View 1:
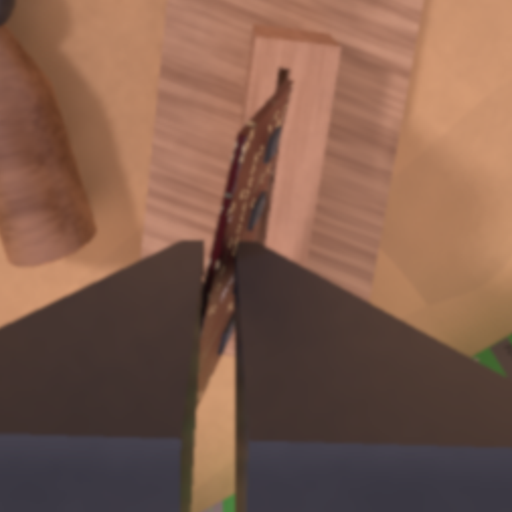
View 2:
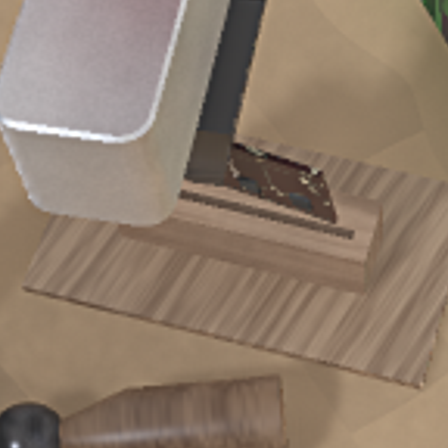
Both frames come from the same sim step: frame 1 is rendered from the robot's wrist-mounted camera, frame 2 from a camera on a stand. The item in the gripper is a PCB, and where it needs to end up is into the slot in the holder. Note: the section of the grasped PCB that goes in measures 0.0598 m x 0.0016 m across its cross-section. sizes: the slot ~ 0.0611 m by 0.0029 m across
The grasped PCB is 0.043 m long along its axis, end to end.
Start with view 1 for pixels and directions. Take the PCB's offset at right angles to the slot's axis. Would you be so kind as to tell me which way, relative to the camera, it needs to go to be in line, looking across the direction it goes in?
Away from the camera
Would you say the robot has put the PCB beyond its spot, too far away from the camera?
No
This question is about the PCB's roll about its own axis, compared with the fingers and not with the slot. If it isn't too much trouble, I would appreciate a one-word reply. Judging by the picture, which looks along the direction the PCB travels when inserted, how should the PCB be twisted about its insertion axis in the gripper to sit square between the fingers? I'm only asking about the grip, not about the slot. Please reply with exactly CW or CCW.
CCW
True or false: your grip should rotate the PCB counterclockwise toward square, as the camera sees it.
True
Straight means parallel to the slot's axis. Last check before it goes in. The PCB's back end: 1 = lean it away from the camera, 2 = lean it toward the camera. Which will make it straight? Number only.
1
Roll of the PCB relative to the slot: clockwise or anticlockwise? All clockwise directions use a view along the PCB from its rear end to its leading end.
clockwise
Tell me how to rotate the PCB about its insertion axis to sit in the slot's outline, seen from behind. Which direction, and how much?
Counterclockwise, 5 degrees
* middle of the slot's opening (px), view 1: [267, 192]
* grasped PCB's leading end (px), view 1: [259, 210]
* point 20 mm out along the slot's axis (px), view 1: [272, 226]
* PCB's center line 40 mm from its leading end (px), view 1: [208, 298]
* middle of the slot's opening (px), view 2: [246, 209]
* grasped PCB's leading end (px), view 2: [231, 186]
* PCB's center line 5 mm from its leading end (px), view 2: [228, 180]
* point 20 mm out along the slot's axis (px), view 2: [240, 171]
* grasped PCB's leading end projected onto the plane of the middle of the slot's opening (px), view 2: [236, 216]
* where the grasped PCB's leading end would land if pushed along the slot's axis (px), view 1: [256, 183]
